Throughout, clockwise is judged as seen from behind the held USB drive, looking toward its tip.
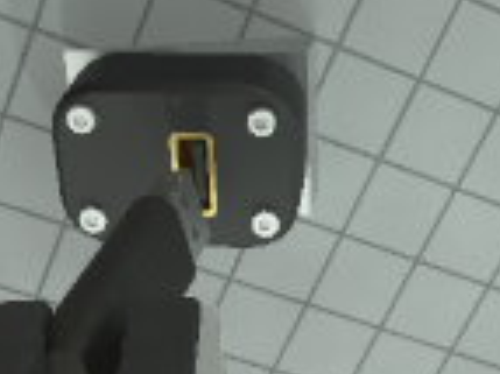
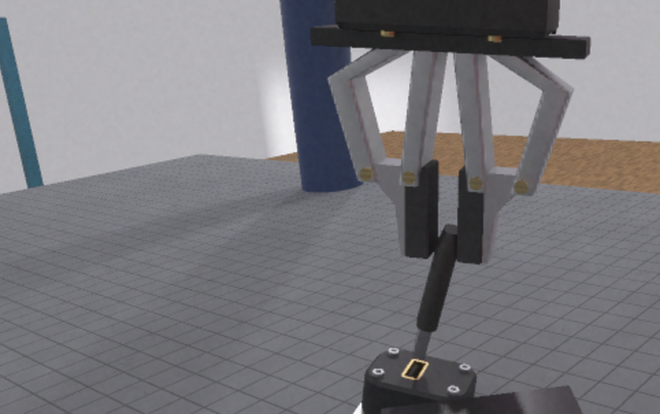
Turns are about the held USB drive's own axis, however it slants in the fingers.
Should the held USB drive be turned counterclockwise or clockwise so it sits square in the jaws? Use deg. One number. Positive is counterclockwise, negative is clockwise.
-13
